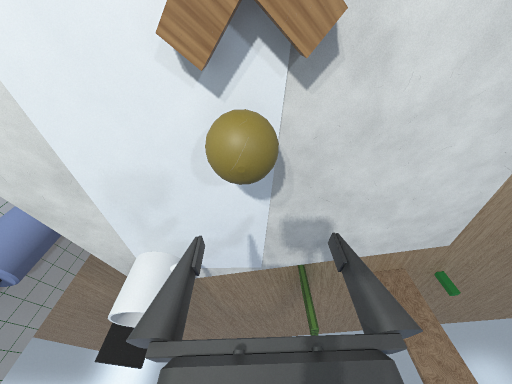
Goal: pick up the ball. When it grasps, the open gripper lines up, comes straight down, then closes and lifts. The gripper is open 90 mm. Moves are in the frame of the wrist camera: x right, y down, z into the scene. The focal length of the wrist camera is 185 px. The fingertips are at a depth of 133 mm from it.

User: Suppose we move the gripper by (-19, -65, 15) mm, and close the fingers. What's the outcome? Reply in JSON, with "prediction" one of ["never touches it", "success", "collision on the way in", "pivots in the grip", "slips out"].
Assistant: {"prediction": "success"}

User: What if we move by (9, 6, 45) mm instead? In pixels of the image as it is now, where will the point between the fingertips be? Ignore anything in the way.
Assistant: (274, 233)

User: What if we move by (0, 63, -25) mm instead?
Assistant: (269, 358)

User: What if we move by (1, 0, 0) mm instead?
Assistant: (268, 239)

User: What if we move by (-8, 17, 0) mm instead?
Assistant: (256, 262)

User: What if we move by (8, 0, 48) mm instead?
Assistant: (272, 226)

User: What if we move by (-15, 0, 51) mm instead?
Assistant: (248, 225)

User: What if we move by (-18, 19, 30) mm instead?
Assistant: (244, 252)

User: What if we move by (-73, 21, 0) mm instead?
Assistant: (164, 269)
